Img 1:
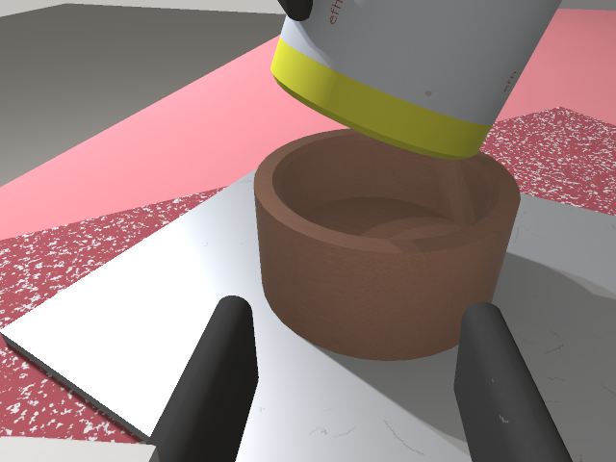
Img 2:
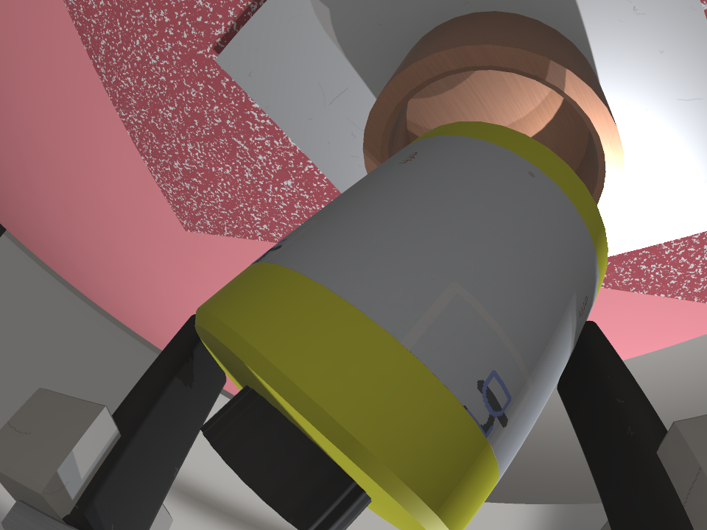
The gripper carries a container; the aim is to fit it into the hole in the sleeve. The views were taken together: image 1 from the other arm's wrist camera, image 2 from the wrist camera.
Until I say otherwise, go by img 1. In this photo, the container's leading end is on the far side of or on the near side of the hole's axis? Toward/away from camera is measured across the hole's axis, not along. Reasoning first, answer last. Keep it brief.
Img 1: leading end at (372, 112), hole at (382, 175)
Img 2: leading end at (494, 231), hole at (491, 175)
Let g be the gap along the axis, d the offset away from img 1's camera, and s the offset to the right in img 1
s ≈ -4.8 mm
In img 1 it looks 18.7 mm out along the axis: 0.89 g + 0.46 d + 0.01 s = 18.7
In img 2 it looks 3.4 mm across the axis (right is positive): -0.52 d - 0.85 s = 3.4
Solving: g = 20.4 mm, d = 1.3 mm
Answer: Far side
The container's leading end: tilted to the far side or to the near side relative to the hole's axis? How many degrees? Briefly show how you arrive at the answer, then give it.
If it were straight, the container would be seen about 70° from end-on
It's seen about 80° from end-on
Its back end leans 80 - 70 = 10° to the far side, so its leading end points to the near side
Answer: 10 degrees to the near side
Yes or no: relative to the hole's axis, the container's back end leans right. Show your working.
Leading end at (372, 112)
30 mm back along its center line: (416, 8)
If it were straight, that would be at (379, 2)
The difference has a component of 37.4 px right
At about 3.78 px/mm, that's 37.4 / 3.78 = 9.9 mm
Its back end leans asin(9.9 / 30) = 19° that way, so its leading end points left
Answer: Yes
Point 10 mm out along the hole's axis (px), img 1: (385, 146)
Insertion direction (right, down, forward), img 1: [0.01, 0.83, 0.56]
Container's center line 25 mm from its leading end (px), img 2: (447, 289)
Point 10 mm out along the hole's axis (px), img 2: (488, 195)
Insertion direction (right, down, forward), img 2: [0.33, -0.74, 0.58]
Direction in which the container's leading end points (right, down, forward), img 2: [0.65, -0.60, 0.46]
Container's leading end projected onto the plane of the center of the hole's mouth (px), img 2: (500, 186)
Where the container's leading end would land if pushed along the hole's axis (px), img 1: (367, 172)
